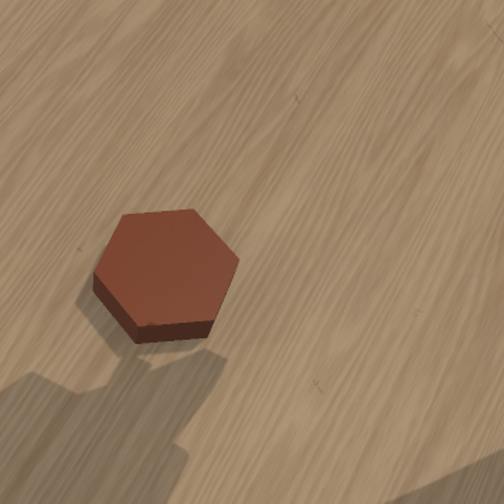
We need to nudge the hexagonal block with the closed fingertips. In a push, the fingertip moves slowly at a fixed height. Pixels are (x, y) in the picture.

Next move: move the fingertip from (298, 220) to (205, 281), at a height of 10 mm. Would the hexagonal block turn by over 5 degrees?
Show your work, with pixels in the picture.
In the picture, it goes mostly left.
The center of mass is at (164, 275).
The push's line passes below the center of mass.
Pushing left, below the center of mass, turns it clockwise.
Answer: Yes.
